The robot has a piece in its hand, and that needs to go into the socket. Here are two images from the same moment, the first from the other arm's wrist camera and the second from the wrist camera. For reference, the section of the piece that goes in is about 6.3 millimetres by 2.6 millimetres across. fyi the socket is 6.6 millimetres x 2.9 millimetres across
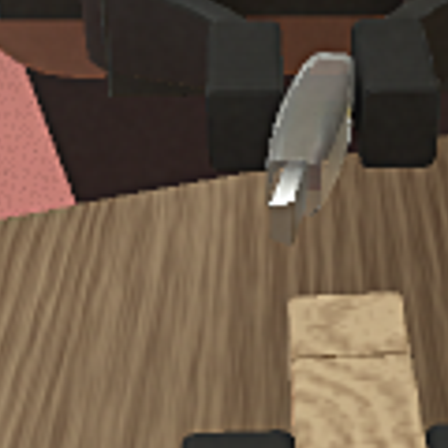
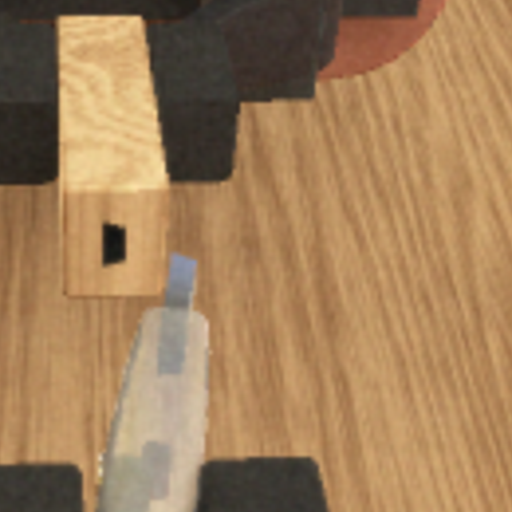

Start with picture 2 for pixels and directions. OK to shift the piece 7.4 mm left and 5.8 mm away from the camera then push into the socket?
No. Tilt the piece's back end 12 deg right and 6 deg towards the camera, pivoting on its leading end. Then make that move, and push it straight in.
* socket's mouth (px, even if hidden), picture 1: x=344, y=349
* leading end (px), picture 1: x=281, y=223
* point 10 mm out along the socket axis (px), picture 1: x=338, y=294
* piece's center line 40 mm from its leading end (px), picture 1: x=326, y=95
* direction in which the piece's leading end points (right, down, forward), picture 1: [-0.15, 0.54, -0.83]
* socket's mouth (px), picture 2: x=114, y=244
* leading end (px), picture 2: x=183, y=274
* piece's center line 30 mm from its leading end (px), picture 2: x=149, y=492
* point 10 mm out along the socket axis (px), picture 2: x=118, y=294
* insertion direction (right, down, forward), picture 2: [-0.01, -0.66, 0.75]
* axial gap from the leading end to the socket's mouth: 15.4 mm
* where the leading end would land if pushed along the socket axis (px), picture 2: x=171, y=196
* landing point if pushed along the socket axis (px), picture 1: x=285, y=304
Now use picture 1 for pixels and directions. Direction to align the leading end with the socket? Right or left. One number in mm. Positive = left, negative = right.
-6.2
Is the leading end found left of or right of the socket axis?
left
